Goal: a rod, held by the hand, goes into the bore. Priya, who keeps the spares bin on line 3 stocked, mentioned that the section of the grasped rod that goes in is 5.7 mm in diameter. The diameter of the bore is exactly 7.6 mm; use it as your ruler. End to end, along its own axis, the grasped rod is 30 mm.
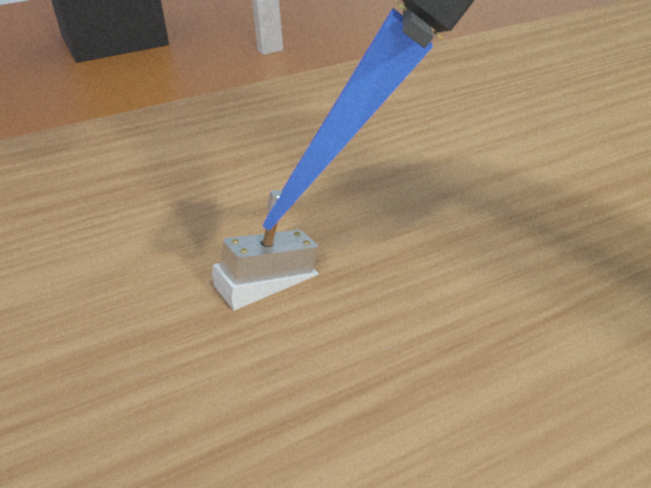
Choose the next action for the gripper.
Tilt the rod's tail end 3 degrees left, pivoting on its leading end. Then slide it straight in.
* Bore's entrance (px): (266, 243)
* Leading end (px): (267, 243)
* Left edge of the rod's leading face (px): (262, 242)
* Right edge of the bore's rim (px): (273, 244)
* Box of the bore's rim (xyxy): [260, 240, 273, 247]
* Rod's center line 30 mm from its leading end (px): (278, 193)
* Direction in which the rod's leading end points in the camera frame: [-0.23, 0.86, 0.45]
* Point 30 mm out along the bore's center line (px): (275, 193)
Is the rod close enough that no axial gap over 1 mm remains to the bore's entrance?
Yes
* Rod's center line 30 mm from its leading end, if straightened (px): (276, 193)
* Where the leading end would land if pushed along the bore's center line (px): (267, 244)
